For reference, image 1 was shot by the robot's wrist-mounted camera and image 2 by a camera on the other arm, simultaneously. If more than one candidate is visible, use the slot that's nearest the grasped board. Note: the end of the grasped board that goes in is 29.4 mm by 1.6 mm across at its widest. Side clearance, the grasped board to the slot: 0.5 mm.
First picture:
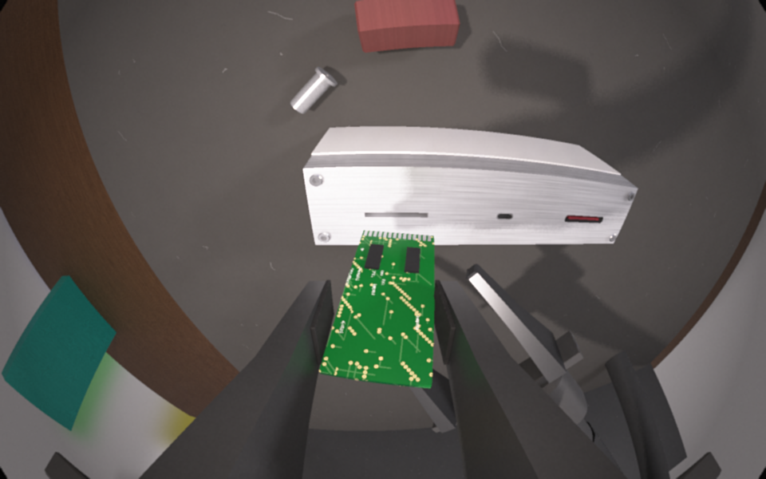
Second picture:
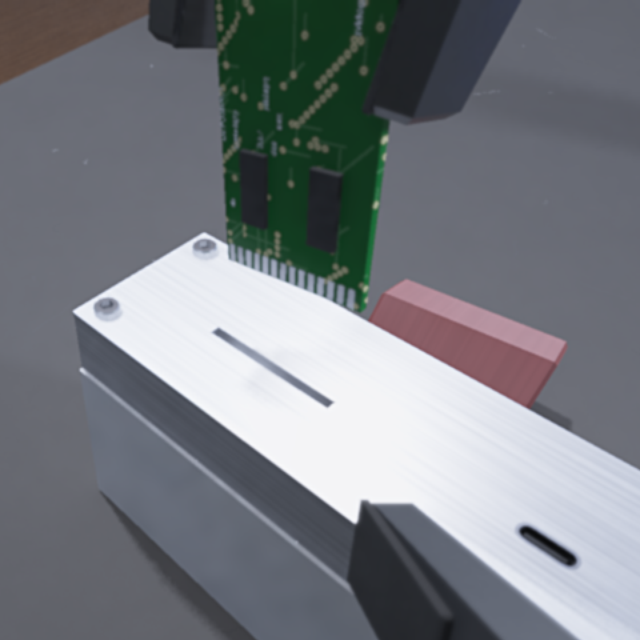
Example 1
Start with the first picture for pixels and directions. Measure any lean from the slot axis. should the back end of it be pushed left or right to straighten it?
right
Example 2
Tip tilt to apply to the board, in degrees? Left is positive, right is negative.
+8°
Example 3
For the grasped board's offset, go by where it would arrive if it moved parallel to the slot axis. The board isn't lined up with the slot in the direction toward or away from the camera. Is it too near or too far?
Too near
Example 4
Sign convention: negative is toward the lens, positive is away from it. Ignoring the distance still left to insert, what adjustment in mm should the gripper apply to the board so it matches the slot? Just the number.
3
